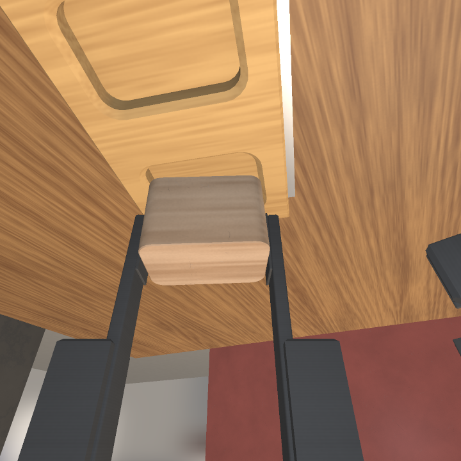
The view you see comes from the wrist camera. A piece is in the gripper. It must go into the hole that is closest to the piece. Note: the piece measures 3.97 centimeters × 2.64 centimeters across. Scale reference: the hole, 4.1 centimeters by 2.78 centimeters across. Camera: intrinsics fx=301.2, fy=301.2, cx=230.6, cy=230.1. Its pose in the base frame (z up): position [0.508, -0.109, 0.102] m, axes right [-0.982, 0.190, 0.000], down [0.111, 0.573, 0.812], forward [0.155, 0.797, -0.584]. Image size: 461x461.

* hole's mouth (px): (205, 190)
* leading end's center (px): (207, 201)
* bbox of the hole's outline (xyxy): [139, 154, 263, 218]
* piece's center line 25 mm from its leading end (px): (206, 258)
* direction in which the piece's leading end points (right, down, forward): [-0.04, -0.81, 0.59]
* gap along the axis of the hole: 3.9 mm
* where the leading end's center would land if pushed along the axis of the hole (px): (207, 193)

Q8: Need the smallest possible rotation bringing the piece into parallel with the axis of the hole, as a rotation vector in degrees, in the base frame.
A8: [0, 2, 0]

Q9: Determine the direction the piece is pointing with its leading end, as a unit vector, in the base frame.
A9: [0.04, 0.00, -1.00]

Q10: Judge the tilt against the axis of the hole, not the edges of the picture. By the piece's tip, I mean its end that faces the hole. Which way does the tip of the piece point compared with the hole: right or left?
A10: Left

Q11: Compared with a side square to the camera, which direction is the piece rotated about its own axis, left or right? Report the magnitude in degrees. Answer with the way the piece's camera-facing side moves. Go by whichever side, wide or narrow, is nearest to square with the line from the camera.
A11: left, 4 deg

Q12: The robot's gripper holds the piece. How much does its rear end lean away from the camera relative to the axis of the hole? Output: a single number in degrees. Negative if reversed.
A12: -1

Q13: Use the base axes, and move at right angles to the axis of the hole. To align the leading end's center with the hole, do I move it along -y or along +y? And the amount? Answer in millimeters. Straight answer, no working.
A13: -y, 1.9 mm

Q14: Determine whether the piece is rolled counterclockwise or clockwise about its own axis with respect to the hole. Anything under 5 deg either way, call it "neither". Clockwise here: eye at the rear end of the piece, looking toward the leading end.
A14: clockwise

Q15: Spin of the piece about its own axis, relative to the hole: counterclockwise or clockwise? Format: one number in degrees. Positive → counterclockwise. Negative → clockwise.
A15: -11

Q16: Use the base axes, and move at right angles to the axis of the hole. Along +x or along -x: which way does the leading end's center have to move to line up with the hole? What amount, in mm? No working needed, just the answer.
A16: +x, 0.4 mm
